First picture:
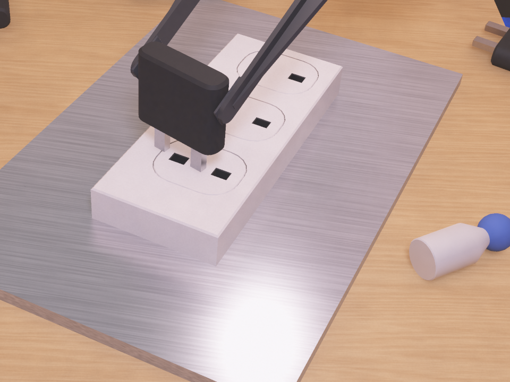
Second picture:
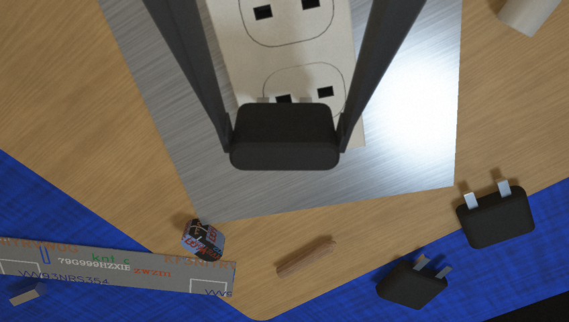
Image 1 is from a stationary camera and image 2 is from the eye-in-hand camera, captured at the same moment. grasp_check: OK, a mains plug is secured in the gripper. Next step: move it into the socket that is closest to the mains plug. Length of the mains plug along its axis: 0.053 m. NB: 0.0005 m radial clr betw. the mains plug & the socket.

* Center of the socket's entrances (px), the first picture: (199, 166)
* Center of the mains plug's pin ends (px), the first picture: (179, 158)
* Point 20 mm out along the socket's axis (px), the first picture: (201, 132)
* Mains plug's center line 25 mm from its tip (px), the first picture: (181, 115)
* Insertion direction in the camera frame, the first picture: [-0.08, 0.75, 0.66]
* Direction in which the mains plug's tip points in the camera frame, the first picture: [-0.08, 0.75, 0.66]
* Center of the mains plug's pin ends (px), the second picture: (284, 100)
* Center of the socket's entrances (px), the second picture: (304, 96)
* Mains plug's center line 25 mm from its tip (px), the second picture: (284, 124)
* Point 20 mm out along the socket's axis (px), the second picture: (306, 114)
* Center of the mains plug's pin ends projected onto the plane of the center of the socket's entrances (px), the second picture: (284, 99)
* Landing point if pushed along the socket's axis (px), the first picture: (179, 158)
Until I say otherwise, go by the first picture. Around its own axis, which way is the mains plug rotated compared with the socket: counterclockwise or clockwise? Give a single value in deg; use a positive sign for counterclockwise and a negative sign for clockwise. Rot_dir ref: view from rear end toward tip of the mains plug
-12
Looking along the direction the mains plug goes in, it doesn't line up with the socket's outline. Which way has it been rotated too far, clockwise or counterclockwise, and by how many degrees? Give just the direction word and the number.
clockwise 12
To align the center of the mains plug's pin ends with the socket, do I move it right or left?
Right
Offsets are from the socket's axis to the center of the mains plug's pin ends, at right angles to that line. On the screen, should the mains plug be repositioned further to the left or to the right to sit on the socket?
It should be repositioned further to the right.
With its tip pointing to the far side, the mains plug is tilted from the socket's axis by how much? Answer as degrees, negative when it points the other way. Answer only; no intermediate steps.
0
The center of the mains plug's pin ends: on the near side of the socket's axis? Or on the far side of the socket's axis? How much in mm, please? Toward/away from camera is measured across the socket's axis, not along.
4.8 mm to the far side
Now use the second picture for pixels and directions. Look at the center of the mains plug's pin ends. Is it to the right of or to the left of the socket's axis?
Left
